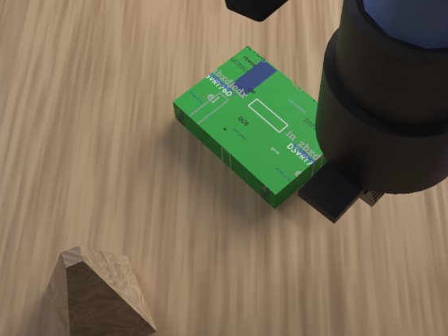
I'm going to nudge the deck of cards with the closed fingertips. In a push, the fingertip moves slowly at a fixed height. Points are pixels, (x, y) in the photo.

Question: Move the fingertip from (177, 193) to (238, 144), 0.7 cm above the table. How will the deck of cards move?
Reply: It slides along with almost no turn.
